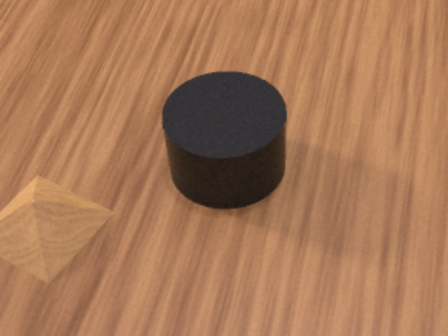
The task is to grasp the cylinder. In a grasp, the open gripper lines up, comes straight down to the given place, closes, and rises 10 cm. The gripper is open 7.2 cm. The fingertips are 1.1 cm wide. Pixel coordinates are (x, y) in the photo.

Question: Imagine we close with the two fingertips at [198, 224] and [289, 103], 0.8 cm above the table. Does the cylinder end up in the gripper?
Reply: Yes.
